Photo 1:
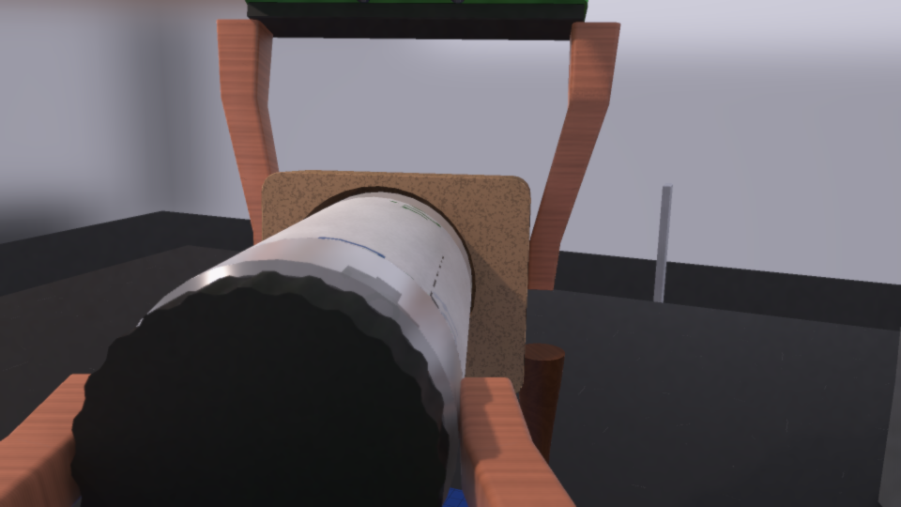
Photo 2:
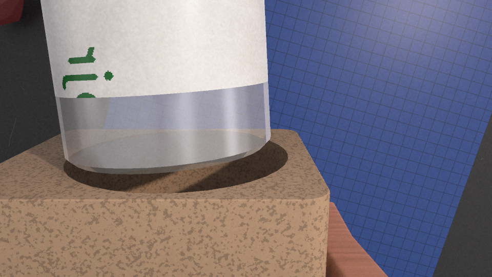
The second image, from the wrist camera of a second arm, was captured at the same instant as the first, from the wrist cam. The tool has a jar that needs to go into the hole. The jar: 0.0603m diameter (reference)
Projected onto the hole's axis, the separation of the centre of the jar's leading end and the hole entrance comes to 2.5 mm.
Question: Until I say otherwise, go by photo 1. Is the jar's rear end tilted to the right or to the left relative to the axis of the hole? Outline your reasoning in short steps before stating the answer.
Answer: Leading end at (381, 281)
50 mm back along its center line: (355, 321)
If it were straight, that would be at (344, 313)
The difference has a component of 10.6 px to the right
At about 3.67 px/mm, that's 10.6 / 3.67 = 2.9 mm
Its rear end leans asin(2.9 / 50) = 3° that way, so its leading end points to the left
Answer: right

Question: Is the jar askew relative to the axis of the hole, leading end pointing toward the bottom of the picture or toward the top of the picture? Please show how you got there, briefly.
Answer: Leading end at (381, 281)
50 mm back along its center line: (355, 321)
If it were straight, that would be at (344, 313)
The difference has a component of 7.3 px toward the bottom of the picture
At about 3.67 px/mm, that's 7.3 / 3.67 = 2.0 mm
Its rear end leans asin(2.0 / 50) = 2° that way, so its leading end points toward the top of the picture
Answer: up

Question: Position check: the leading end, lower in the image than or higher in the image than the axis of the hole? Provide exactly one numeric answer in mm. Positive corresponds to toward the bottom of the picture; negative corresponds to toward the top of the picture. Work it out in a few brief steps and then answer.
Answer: Leading end at (381, 281), hole at (377, 285)
Gap along the axis ≈ 2.5 mm
Pushed straight in, it lands at (383, 280)
Its miss has a component of 4.9 px toward the top of the picture
Scale that way ≈ 2.92 px/mm
Offset = 4.9 / 2.92 = 1.7 mm
Answer: -1.7
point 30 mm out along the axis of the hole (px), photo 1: (356, 302)
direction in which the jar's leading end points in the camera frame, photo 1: [0.05, -0.17, 0.98]
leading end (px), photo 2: (172, 147)
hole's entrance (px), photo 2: (180, 153)
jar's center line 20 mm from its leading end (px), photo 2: (166, 81)
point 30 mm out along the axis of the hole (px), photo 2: (176, 55)
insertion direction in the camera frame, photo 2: [0.00, 0.97, 0.24]
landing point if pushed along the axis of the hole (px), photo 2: (172, 155)

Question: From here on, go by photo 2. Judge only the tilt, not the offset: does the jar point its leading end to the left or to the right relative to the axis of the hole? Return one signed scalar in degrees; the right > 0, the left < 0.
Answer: 3
